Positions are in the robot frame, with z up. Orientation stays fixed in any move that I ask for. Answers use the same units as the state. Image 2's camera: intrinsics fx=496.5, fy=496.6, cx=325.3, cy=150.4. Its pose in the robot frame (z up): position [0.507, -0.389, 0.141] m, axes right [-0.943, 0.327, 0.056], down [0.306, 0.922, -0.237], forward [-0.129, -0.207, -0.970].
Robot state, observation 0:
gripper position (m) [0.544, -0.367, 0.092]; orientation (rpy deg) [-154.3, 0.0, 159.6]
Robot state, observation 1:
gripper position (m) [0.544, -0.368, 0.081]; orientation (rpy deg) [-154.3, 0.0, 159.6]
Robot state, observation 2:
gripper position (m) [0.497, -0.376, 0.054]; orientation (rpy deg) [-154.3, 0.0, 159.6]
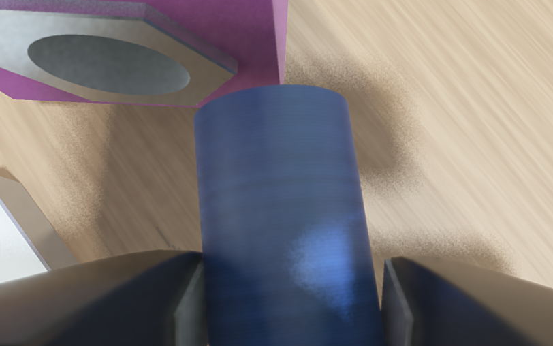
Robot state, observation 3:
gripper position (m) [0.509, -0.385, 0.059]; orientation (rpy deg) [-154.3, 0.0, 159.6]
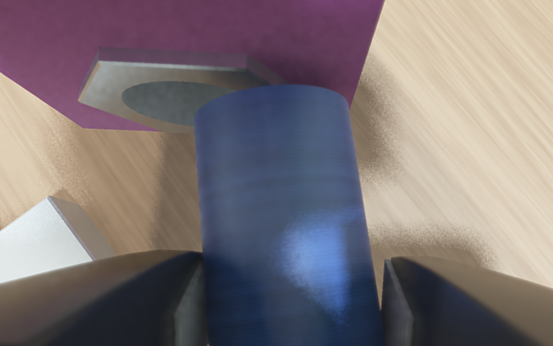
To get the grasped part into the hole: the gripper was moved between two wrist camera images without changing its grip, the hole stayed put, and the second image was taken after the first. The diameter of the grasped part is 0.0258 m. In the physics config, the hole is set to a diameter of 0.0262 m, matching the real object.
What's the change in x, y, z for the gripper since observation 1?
[-0.035, -0.017, -0.022]

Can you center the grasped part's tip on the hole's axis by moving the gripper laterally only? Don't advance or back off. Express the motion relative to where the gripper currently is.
[0.014, -0.005, -0.008]

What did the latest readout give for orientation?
[-154.3, 0.0, 159.6]

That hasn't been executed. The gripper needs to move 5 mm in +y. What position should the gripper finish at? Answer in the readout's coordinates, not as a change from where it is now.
[0.509, -0.380, 0.059]
